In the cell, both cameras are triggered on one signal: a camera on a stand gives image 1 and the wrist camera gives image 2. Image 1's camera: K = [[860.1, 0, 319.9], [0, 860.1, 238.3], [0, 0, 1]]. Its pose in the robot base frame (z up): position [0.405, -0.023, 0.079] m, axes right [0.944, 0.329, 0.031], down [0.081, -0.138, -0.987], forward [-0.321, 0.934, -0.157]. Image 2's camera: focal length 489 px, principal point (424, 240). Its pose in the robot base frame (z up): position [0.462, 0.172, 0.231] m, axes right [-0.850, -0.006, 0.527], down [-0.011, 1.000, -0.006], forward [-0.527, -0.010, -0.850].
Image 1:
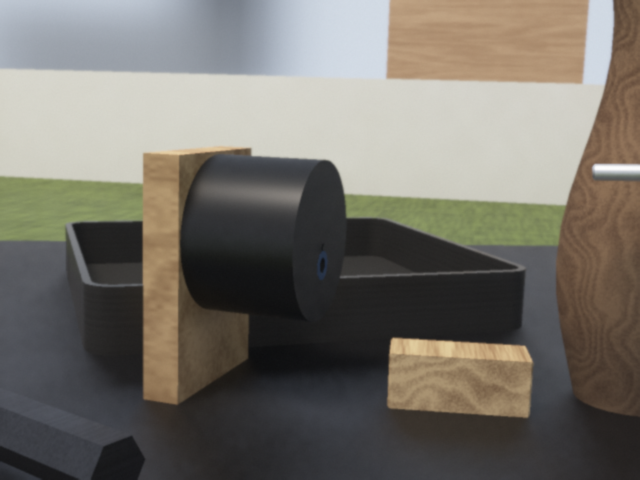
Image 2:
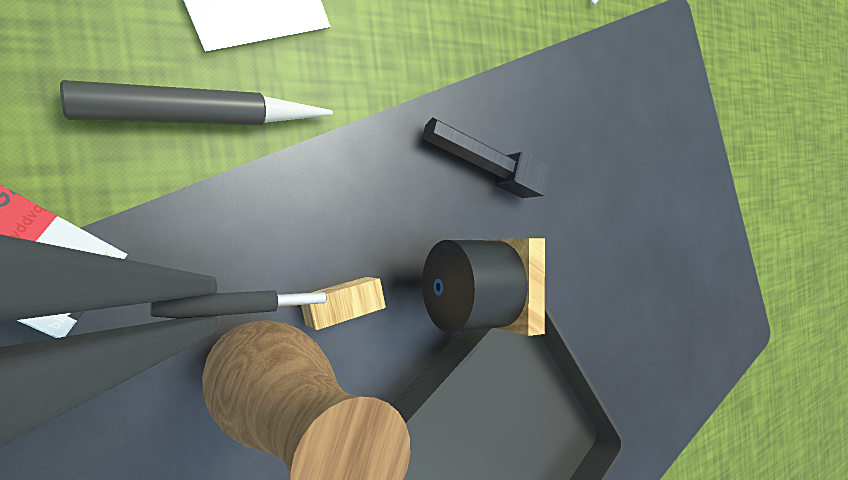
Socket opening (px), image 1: (322, 265)
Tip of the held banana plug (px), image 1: (592, 172)
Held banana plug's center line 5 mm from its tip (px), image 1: (614, 172)
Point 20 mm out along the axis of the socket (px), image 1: (394, 272)
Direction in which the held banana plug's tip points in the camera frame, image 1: [-0.95, -0.04, 0.32]
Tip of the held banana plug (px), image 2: (325, 297)
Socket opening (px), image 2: (438, 287)
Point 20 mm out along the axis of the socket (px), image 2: (401, 288)
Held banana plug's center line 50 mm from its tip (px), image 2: (167, 307)
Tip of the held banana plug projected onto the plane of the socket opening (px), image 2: (475, 289)
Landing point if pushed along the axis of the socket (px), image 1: (324, 157)

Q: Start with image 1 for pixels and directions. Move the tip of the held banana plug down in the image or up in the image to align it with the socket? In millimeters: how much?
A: Down, 28.4 mm

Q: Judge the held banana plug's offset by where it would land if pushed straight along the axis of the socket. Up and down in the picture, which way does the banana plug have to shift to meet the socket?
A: Down

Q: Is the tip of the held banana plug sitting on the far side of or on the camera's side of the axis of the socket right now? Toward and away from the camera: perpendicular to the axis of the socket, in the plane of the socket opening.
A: Camera's side

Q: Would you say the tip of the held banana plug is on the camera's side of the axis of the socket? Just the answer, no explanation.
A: Yes

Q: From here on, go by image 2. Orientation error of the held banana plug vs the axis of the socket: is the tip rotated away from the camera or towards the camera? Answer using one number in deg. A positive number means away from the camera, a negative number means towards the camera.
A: 2
